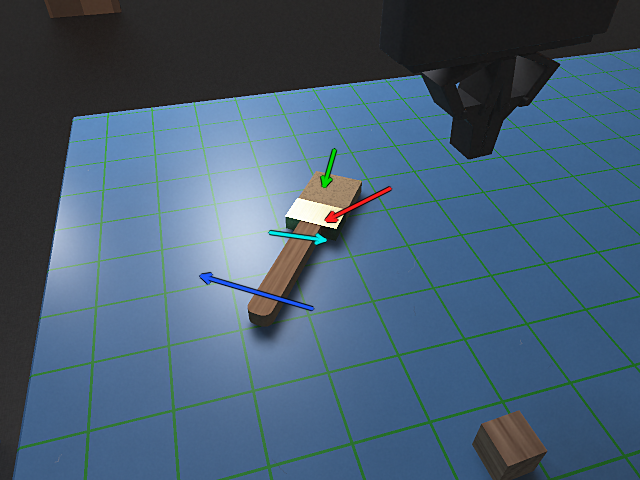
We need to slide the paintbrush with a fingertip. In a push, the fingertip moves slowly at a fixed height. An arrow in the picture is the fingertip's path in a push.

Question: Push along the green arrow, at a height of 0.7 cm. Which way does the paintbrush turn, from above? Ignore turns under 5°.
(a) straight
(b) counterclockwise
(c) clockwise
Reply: a
